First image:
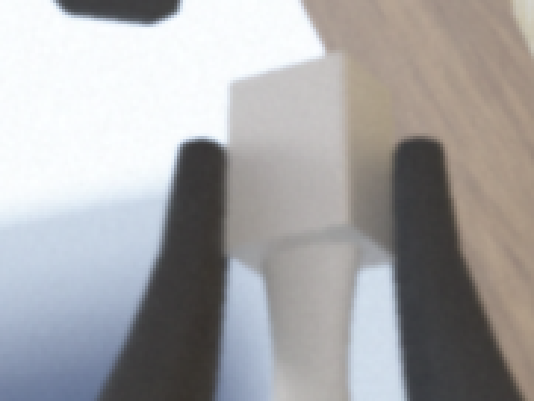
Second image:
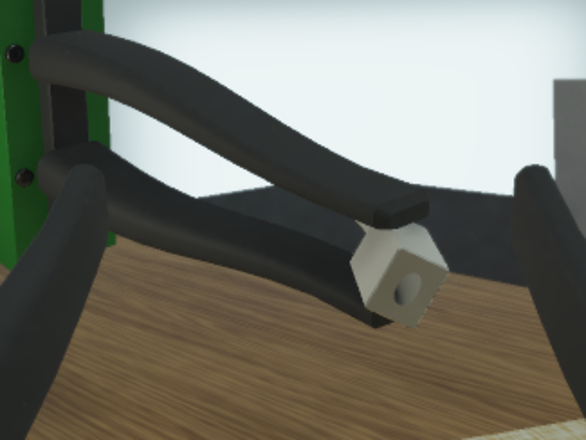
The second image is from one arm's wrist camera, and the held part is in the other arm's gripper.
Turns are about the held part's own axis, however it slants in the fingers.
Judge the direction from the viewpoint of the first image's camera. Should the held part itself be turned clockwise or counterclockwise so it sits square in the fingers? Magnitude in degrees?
28.8° clockwise
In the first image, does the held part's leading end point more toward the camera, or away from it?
Away
